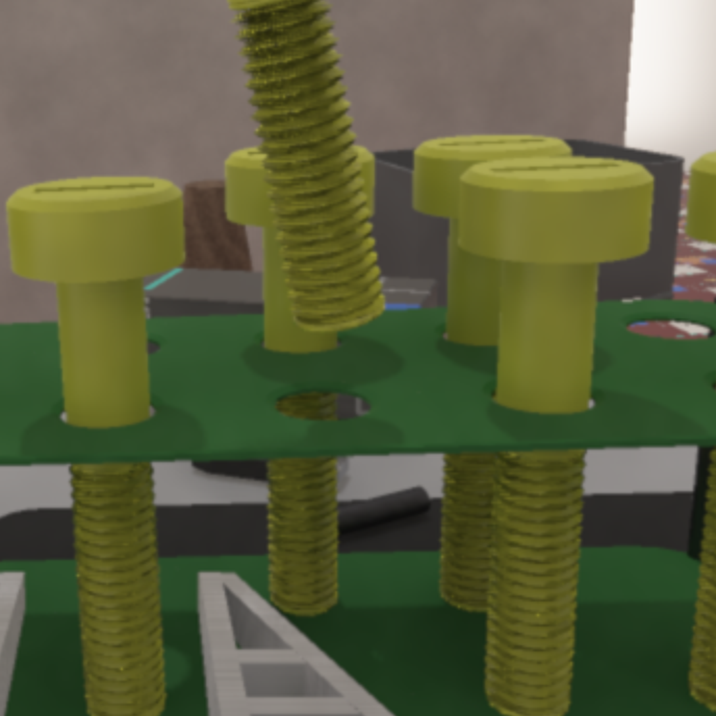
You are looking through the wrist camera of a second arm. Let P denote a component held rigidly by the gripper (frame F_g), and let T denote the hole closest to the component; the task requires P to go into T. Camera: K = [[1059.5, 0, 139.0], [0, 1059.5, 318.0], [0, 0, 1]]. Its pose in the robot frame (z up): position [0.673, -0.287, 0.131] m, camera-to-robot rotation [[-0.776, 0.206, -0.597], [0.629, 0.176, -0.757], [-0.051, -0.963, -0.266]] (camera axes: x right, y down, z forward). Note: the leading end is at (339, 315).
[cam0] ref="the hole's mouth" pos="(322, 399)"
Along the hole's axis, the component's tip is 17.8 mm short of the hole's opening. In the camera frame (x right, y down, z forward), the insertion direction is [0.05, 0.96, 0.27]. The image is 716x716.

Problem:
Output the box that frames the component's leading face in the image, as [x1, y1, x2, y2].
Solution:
[297, 299, 382, 332]

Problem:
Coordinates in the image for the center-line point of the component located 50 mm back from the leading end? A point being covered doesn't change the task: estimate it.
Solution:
(282, 16)

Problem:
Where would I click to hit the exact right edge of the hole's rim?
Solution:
(371, 400)

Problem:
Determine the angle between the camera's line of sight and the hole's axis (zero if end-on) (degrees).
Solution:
70.0°

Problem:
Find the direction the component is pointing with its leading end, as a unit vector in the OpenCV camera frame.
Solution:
[0.23, 0.92, 0.31]

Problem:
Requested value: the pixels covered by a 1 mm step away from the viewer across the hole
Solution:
1.9

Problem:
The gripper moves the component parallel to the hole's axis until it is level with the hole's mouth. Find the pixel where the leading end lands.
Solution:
(339, 414)

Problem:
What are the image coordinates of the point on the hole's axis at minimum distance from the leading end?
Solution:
(322, 304)

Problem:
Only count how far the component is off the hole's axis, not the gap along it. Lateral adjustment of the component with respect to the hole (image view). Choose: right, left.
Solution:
Left

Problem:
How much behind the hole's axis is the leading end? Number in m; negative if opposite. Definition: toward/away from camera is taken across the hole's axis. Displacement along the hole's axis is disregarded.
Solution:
-0.007

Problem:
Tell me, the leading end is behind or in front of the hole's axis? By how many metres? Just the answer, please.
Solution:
in front, 0.007 m

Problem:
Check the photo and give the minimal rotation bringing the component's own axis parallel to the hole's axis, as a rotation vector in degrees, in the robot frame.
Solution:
[-4, -10, 0]

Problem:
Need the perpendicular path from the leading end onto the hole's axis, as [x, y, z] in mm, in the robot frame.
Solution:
[-3.5, -7.0, 0.0]

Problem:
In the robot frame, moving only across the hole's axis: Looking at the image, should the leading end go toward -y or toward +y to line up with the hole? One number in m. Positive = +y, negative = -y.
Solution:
-0.007

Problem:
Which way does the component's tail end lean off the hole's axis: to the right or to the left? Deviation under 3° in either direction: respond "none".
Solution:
left

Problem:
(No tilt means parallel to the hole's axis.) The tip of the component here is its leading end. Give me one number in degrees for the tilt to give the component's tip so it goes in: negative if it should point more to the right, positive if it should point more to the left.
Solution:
+10.0°

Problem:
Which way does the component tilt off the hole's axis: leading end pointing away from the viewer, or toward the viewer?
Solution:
away

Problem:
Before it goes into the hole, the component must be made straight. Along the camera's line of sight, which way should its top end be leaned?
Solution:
Away from the camera
